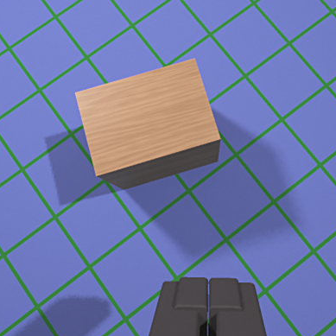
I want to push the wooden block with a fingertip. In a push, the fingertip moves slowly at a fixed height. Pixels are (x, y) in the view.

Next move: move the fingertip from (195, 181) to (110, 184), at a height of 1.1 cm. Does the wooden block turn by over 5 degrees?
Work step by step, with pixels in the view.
In the view, it goes mostly left.
The center of mass is at (155, 131). Projected to the push's height, it's at (159, 139).
The push's line passes below the center of mass.
Pushing left, below the center of mass, turns it clockwise.
Answer: Yes.
